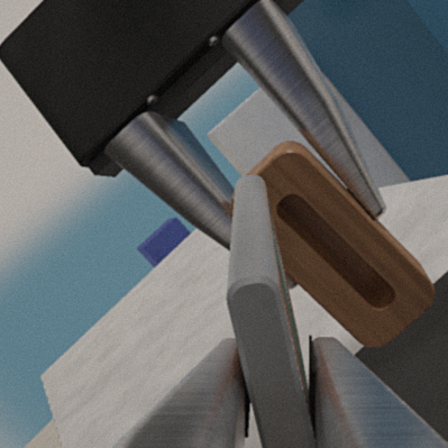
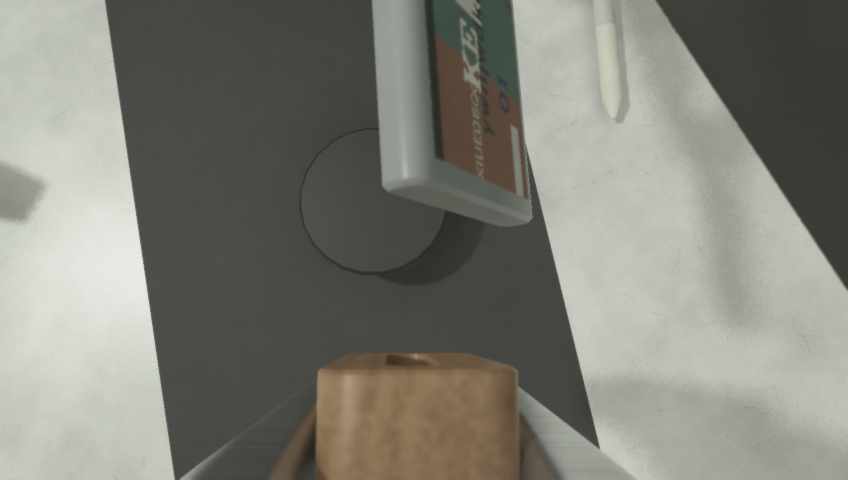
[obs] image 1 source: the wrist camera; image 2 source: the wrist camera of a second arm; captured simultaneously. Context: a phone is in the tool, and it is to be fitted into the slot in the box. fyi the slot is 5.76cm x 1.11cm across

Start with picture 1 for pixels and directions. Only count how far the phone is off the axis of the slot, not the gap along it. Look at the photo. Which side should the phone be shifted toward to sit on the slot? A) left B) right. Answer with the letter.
B

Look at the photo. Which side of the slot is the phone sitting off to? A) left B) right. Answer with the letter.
A

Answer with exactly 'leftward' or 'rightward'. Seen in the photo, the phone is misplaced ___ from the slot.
leftward

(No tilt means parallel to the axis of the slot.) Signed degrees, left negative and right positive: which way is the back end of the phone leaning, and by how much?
+2.8°

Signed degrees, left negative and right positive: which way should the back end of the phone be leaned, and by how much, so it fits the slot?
-2.8°

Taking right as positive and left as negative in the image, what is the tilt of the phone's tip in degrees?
-2.8°

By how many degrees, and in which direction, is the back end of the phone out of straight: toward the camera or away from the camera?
2.2°, toward the camera

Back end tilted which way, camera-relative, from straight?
Toward the camera.

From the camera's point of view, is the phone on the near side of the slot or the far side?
The near side.

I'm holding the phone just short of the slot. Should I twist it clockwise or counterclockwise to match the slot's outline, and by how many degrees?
Counterclockwise, 32.4 degrees.

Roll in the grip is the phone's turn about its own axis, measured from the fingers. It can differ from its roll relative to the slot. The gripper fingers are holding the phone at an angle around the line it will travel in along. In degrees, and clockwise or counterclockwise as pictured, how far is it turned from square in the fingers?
11.6 degrees, counterclockwise

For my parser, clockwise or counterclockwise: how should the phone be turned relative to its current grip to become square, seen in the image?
clockwise
